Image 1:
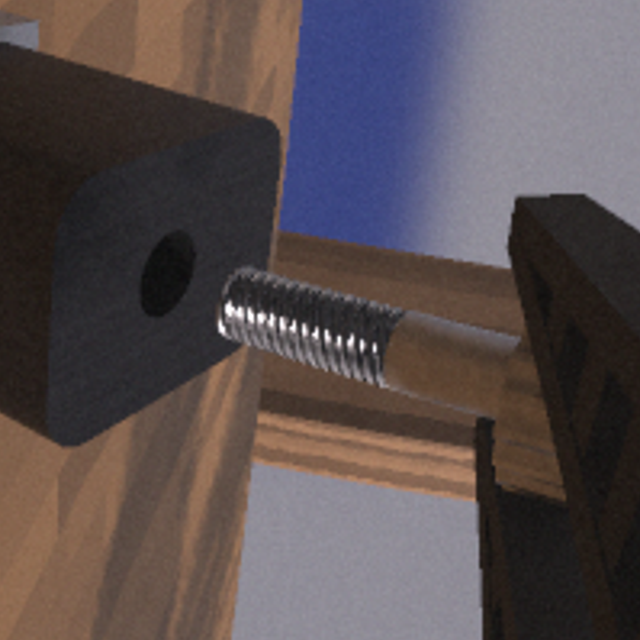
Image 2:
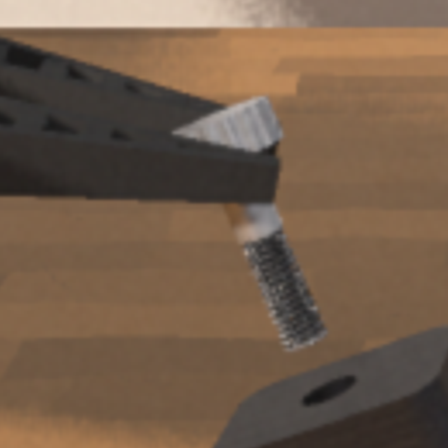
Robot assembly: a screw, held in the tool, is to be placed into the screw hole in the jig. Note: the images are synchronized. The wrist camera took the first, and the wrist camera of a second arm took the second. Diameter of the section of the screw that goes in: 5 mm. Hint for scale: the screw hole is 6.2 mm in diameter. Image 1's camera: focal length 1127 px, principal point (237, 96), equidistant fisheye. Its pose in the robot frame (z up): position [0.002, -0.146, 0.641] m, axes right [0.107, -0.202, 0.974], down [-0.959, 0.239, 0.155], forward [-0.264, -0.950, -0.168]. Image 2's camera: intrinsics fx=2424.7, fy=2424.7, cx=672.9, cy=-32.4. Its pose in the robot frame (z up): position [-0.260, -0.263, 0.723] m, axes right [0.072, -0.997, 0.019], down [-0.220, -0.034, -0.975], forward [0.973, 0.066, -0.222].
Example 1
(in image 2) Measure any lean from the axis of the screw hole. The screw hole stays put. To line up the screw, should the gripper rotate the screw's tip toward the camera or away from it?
Rotate the tip 6° away from the camera.
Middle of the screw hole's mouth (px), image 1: (168, 274)
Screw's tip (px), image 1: (237, 302)
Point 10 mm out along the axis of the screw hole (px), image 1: (295, 323)
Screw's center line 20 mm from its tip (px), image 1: (527, 384)
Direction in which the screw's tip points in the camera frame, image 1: [-0.82, -0.15, 0.56]
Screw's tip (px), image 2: (307, 342)
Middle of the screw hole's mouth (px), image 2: (329, 390)
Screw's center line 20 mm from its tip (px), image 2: (230, 163)
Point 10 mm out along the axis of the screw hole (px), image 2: (291, 303)
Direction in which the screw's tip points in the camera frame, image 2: [0.38, 0.92, 0.08]
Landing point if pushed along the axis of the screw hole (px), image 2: (328, 391)
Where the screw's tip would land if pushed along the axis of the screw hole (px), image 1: (167, 274)
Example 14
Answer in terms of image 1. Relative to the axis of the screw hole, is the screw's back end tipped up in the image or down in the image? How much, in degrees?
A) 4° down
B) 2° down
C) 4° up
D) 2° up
C
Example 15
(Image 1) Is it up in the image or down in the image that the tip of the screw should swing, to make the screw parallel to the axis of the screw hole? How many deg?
Up, 4°
